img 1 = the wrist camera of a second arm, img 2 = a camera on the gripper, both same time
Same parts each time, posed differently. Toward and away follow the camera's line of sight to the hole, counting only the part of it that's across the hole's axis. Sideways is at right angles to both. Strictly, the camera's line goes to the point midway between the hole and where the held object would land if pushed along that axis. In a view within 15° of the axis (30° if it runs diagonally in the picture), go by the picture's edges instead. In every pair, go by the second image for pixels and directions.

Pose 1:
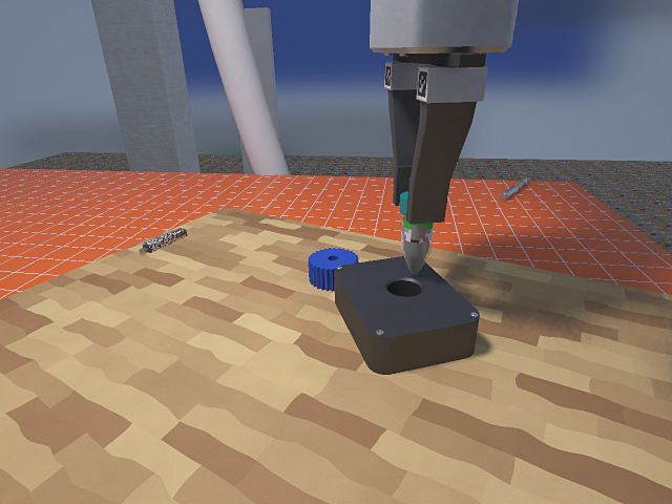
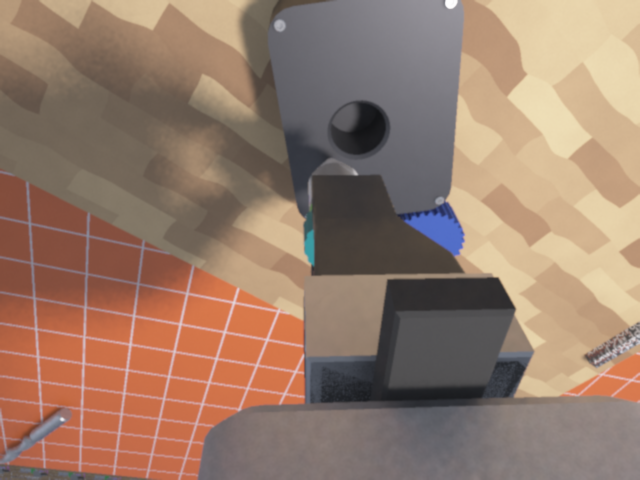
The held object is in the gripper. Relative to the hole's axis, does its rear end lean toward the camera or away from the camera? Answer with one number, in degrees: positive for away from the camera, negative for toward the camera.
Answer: 0
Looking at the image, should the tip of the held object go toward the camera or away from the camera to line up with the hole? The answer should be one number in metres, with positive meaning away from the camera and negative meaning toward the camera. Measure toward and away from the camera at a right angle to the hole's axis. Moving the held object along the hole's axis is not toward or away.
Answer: -0.0108
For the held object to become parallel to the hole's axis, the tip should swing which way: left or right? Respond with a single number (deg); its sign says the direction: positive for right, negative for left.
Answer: 0
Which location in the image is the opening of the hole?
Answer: [358, 131]

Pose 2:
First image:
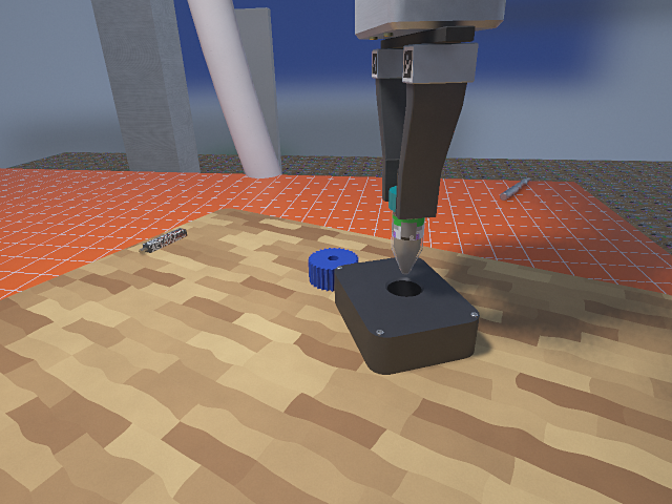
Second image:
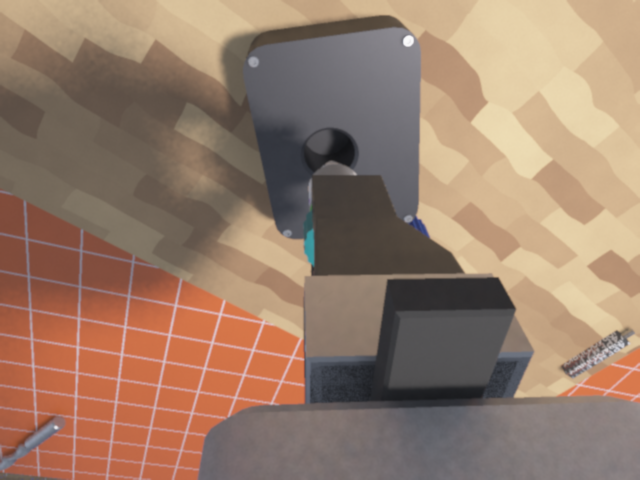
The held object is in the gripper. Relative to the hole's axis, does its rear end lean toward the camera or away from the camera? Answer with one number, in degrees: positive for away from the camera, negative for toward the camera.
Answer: 0
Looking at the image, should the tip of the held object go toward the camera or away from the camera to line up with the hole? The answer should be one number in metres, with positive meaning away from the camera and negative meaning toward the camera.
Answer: 0.0000
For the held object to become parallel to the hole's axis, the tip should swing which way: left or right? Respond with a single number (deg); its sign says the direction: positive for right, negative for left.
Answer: 0
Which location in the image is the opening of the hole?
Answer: [329, 155]

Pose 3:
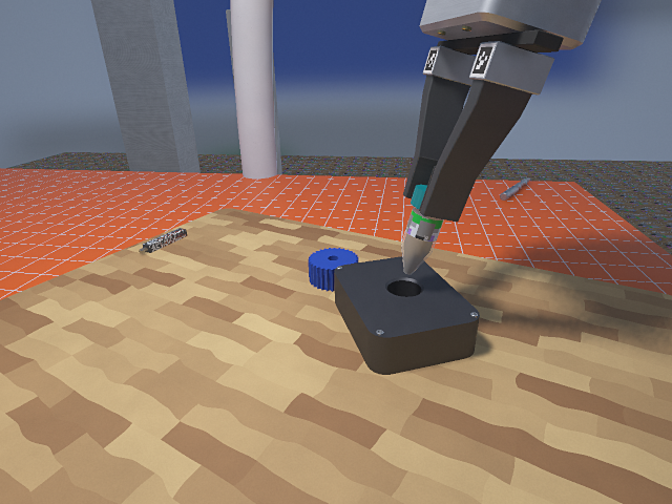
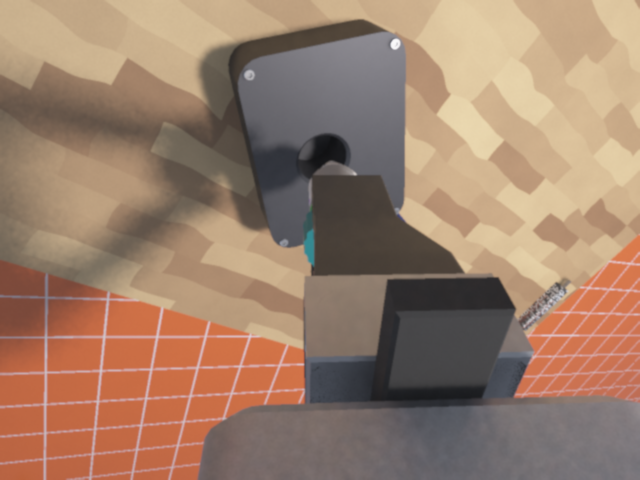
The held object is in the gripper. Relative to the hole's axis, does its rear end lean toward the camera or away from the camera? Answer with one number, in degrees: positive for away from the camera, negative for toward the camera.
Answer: -9
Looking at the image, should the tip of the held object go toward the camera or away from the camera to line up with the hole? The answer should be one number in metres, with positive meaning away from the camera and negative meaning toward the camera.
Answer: 0.0030
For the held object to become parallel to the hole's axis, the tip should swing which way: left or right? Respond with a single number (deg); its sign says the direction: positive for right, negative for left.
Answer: -12
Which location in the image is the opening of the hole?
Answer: [323, 160]

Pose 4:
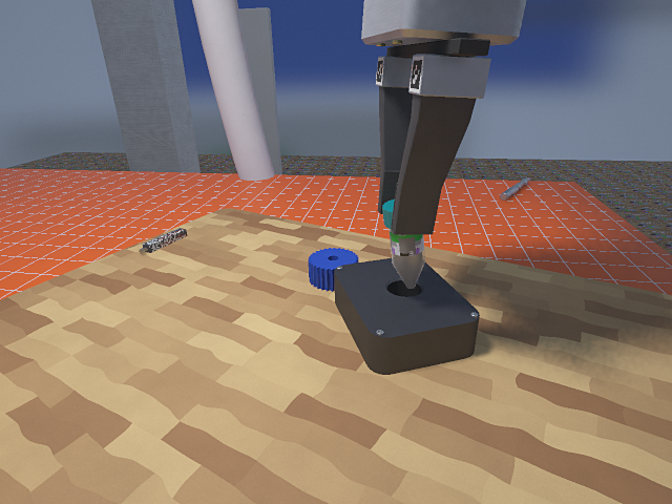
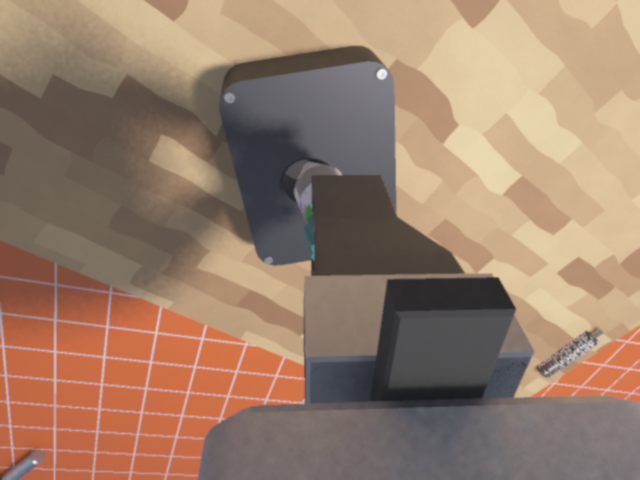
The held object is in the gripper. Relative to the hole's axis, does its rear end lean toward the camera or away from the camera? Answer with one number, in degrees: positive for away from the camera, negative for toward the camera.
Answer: 2
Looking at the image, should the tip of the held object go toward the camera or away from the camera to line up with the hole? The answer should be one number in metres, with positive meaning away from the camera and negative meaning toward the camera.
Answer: 0.0120
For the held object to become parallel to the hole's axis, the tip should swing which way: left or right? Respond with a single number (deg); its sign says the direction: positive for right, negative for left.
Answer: 7
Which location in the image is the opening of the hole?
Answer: [308, 184]

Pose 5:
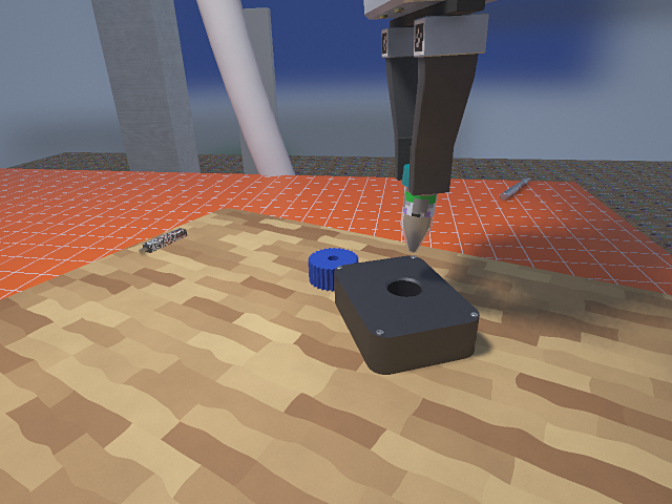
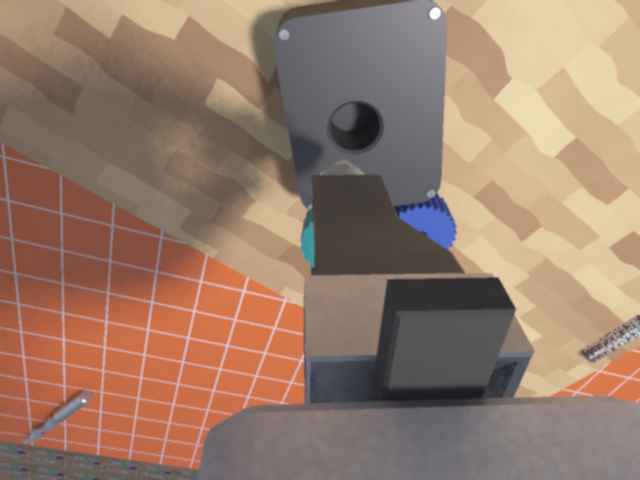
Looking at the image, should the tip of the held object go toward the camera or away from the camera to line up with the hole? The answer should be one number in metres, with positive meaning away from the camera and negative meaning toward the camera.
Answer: -0.0058
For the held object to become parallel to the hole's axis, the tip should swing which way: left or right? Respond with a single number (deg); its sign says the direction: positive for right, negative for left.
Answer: -5
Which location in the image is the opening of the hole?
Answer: [355, 128]

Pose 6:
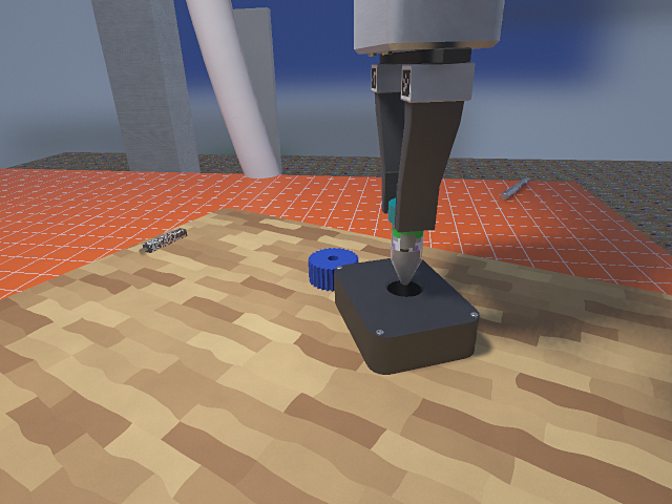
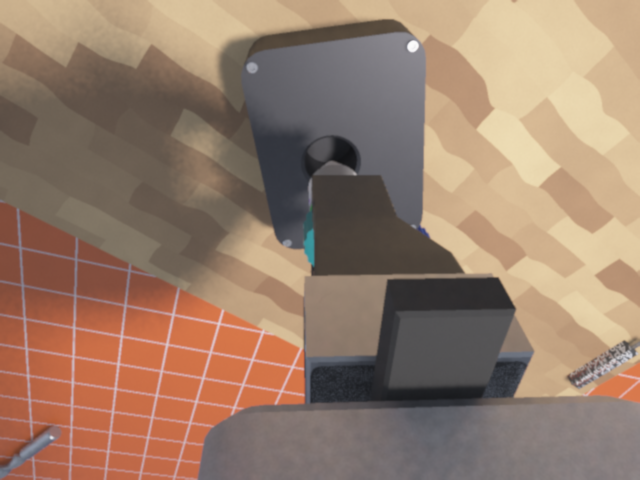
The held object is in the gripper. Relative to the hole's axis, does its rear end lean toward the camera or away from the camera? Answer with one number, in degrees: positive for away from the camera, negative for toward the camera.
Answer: 0
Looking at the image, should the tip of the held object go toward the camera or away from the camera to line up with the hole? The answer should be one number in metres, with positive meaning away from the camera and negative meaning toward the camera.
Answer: 0.0001
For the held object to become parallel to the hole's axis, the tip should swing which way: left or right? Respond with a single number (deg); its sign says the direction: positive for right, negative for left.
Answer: 0
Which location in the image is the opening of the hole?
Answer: [331, 163]
